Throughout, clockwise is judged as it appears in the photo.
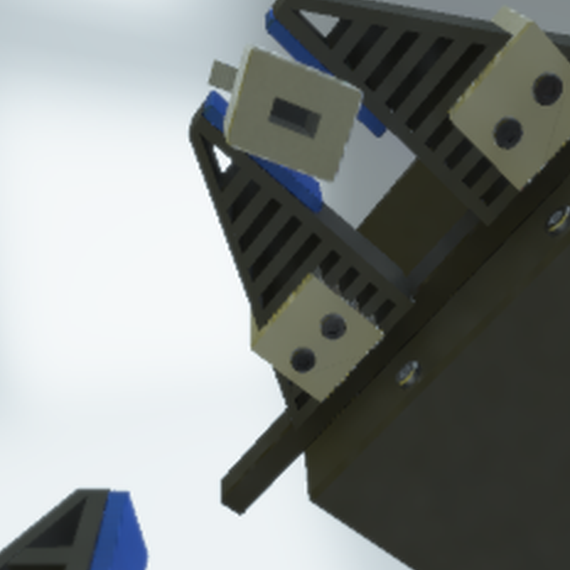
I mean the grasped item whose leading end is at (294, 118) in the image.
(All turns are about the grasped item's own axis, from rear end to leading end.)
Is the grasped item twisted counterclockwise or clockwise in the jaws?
counterclockwise
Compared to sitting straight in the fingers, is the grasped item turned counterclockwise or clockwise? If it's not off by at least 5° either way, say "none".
counterclockwise
